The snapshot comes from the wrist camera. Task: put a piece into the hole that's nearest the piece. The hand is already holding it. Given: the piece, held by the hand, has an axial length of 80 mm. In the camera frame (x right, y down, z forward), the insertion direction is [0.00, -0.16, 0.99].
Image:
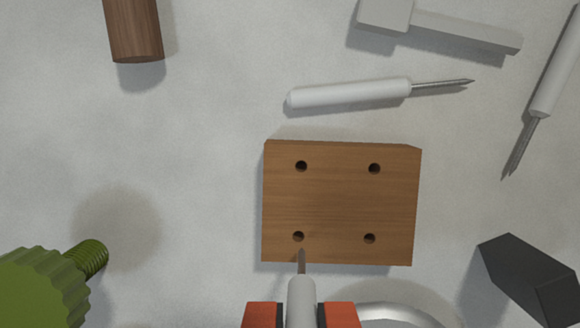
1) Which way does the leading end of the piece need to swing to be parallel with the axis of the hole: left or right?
left

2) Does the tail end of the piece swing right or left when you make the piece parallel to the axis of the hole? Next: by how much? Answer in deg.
2° right

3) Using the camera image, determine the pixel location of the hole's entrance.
(298, 236)

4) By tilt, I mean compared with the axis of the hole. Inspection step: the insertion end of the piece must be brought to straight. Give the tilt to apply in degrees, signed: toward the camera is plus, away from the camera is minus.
-2°

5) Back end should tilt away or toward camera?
toward

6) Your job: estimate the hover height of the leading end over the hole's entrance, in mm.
7.5

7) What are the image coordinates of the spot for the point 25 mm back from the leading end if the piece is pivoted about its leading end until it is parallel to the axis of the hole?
(304, 276)

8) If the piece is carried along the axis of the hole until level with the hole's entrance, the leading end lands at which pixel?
(301, 241)

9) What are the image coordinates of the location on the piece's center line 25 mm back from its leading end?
(301, 279)

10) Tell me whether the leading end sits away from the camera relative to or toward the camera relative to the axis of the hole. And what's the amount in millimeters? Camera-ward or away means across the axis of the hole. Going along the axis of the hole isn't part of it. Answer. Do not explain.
1.9 mm away

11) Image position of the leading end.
(301, 247)
